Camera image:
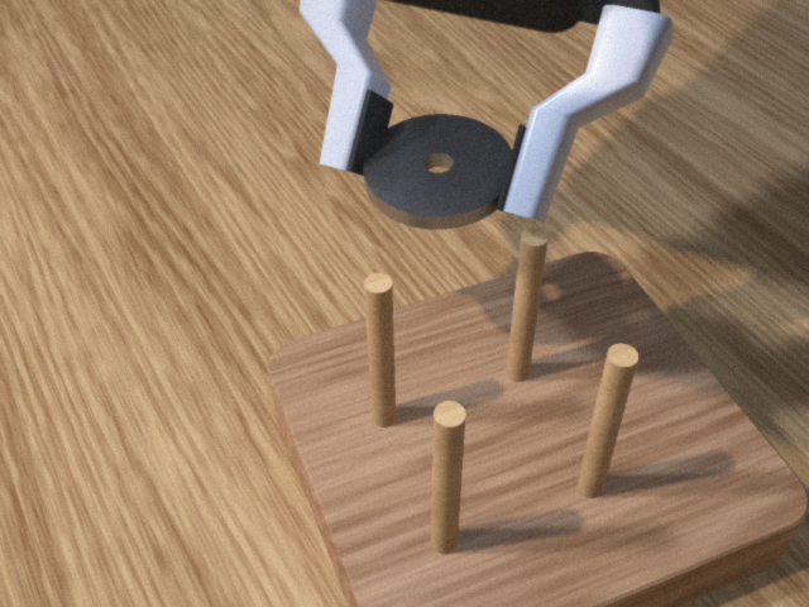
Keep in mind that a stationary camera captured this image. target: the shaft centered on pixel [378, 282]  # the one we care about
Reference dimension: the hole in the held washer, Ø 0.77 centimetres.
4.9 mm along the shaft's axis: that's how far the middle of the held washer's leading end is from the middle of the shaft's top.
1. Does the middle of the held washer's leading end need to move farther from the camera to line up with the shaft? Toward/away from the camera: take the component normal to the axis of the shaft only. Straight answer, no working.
no
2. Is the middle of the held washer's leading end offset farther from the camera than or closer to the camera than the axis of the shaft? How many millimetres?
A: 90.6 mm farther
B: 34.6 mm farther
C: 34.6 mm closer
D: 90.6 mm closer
B
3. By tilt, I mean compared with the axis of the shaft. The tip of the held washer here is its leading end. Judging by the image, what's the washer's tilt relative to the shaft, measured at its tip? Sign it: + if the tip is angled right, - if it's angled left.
2°
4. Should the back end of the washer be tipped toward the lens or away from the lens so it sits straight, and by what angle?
Away from the lens, 4°
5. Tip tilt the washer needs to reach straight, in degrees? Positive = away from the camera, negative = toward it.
-4°
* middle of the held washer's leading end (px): (438,176)
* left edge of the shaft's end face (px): (364,282)
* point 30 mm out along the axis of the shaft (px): (373,186)
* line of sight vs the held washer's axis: 47°
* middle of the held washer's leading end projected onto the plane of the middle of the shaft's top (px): (438,191)
